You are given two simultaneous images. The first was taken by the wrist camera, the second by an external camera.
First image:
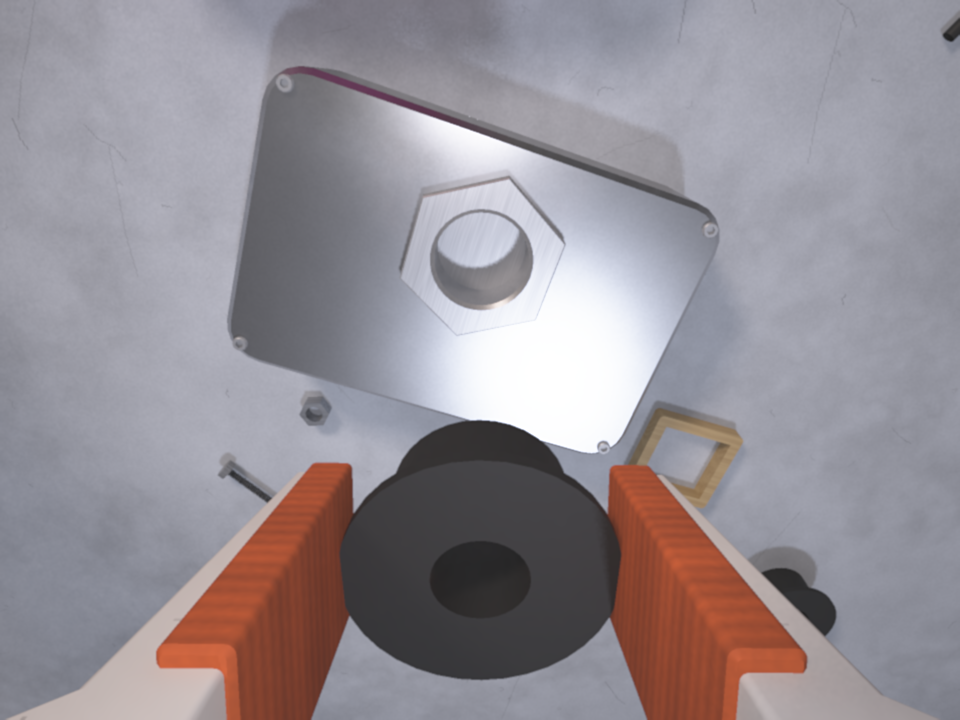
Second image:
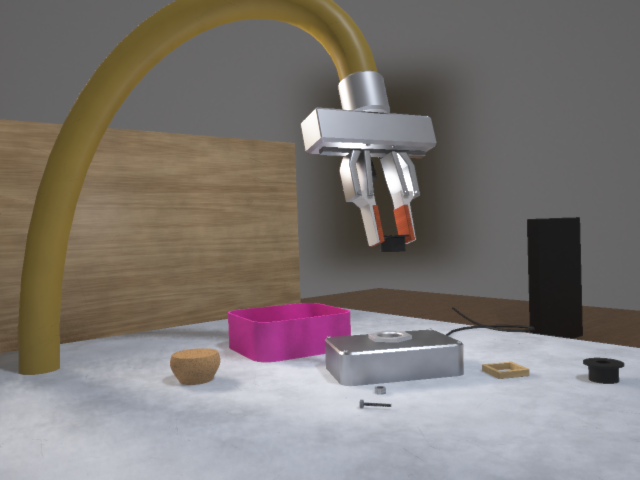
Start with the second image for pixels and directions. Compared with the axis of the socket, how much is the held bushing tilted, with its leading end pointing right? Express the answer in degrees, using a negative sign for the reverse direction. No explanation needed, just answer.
0.3
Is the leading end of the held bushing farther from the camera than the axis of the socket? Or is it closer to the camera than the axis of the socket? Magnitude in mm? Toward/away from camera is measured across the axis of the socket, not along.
9.1 mm closer
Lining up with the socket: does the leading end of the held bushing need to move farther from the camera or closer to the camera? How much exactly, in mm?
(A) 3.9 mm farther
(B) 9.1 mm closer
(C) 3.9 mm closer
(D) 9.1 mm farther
D
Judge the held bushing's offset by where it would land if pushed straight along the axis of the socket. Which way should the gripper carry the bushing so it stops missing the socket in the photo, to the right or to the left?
It should carry it to the left.
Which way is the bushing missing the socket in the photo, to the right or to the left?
It's missing it to the right.
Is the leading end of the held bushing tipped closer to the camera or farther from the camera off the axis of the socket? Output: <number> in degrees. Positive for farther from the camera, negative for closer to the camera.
-0.7
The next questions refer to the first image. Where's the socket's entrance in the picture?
(481, 261)
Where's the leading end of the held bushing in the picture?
(480, 495)
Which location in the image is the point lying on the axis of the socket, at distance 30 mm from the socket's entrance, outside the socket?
(481, 296)
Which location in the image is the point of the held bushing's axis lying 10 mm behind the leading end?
(480, 541)
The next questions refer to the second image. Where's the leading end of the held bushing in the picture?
(393, 251)
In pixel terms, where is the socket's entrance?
(389, 334)
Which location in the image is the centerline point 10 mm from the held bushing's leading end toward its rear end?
(392, 241)
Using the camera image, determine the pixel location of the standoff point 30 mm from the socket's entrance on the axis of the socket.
(388, 306)
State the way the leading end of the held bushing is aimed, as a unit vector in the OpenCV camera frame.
[0.04, 1.00, 0.01]
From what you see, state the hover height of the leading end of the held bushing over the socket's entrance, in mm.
88.6
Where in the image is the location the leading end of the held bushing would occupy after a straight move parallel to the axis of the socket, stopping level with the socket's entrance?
(396, 336)
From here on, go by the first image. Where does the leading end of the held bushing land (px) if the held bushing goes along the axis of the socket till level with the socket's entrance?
(480, 300)
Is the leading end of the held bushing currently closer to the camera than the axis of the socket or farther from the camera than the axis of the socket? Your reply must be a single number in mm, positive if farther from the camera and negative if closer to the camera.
11.1
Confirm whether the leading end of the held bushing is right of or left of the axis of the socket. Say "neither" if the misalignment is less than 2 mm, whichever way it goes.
neither
